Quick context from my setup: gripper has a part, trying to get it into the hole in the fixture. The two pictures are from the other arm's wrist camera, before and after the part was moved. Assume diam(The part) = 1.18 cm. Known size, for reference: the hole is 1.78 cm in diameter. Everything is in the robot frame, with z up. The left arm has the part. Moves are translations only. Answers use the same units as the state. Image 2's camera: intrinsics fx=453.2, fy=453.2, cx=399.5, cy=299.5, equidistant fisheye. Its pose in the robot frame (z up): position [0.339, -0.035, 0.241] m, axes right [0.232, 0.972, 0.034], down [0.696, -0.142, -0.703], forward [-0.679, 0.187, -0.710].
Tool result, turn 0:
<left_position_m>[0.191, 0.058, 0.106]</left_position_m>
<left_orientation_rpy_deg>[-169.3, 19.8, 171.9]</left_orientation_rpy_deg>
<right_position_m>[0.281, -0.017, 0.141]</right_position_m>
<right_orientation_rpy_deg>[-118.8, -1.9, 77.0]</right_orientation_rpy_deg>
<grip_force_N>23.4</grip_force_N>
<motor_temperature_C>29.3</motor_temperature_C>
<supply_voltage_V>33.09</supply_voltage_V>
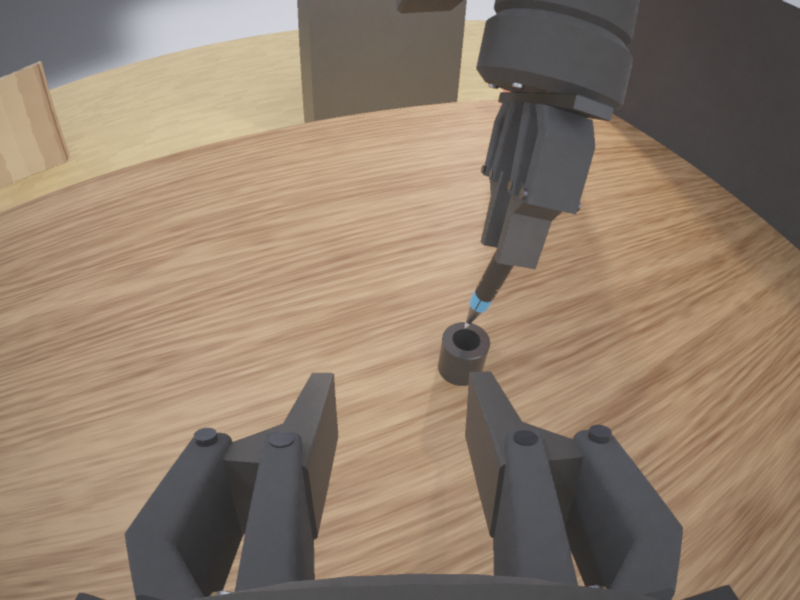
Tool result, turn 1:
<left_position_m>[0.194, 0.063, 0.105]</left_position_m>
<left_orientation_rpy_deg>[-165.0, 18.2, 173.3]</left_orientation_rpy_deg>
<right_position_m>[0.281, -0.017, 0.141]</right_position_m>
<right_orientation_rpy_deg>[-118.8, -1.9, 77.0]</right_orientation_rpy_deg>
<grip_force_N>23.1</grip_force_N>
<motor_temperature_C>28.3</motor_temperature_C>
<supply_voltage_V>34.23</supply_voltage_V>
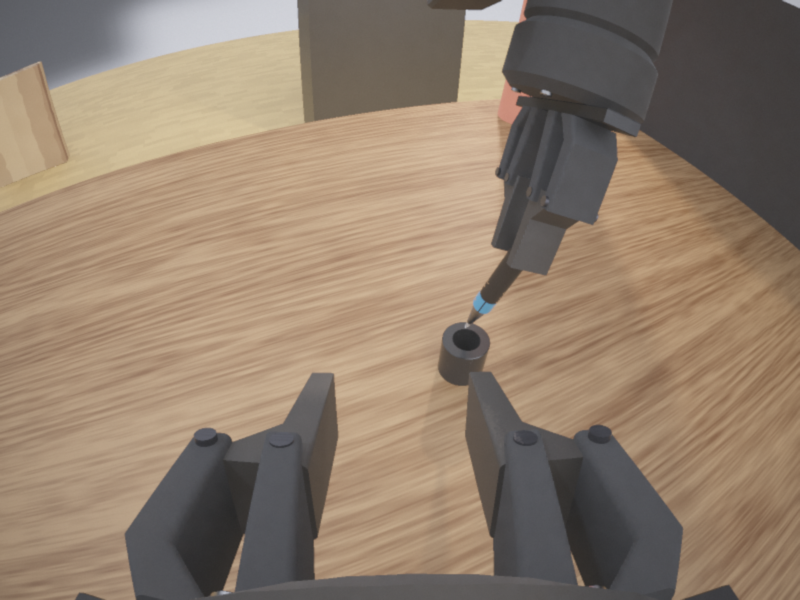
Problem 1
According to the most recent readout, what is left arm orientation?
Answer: [-165.0, 18.2, 173.3]
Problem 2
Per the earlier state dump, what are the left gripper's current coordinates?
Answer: [0.194, 0.063, 0.105]
